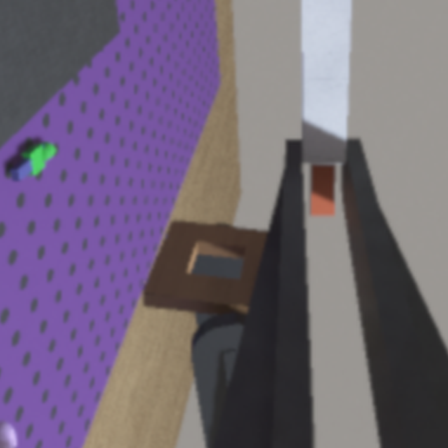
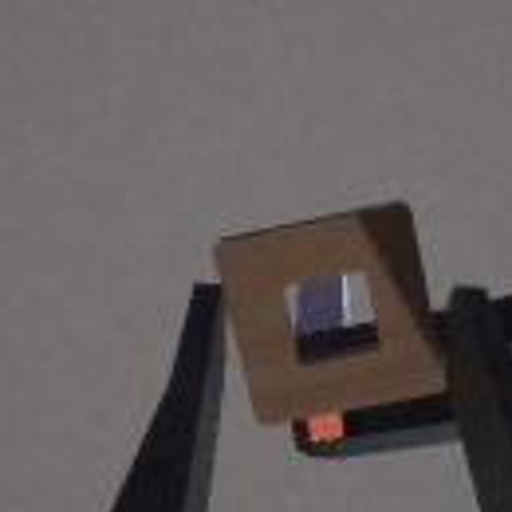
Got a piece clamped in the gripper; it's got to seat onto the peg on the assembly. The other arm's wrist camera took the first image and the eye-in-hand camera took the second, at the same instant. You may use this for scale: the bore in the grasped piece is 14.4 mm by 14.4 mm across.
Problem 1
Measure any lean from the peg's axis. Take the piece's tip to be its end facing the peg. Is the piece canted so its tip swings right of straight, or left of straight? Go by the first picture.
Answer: Right
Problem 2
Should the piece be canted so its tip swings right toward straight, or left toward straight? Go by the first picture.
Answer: Left
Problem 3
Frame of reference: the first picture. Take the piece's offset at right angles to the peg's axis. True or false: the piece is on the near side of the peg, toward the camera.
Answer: True
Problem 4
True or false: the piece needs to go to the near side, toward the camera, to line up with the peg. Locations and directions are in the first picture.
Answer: False
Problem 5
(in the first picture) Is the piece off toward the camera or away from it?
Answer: toward
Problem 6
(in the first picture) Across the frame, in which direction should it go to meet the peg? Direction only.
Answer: right
